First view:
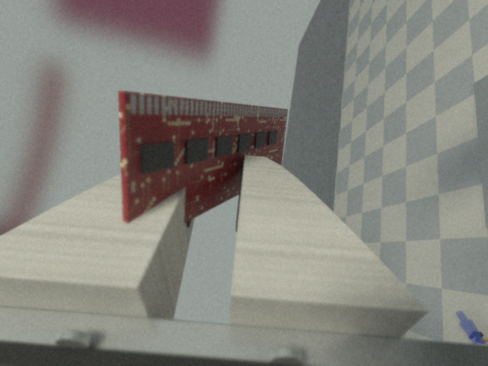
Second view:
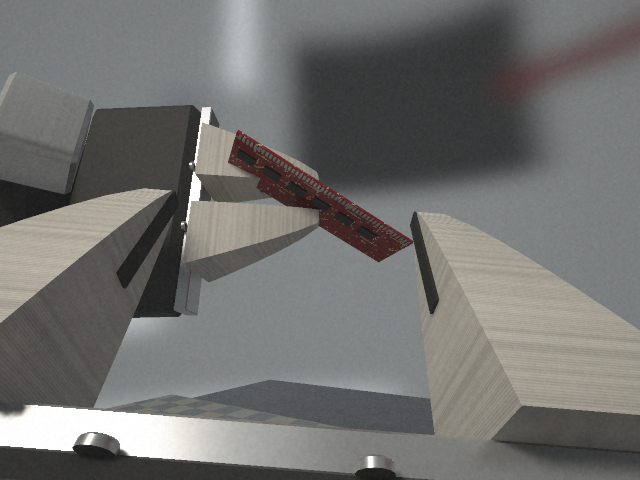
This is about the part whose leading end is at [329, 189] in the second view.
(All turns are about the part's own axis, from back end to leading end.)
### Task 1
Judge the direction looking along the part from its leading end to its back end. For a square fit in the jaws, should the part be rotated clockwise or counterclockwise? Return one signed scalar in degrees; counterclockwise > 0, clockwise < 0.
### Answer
25
